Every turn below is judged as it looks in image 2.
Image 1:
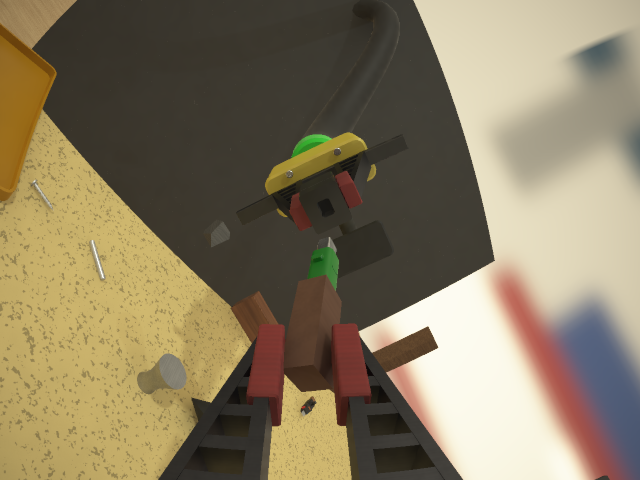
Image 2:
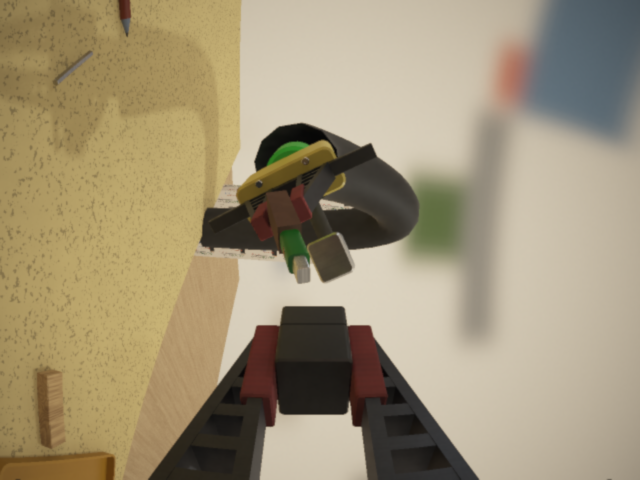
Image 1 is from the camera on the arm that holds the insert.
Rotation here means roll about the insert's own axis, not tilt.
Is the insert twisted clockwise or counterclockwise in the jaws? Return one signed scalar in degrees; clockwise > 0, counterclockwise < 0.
25

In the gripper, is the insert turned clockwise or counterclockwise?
clockwise
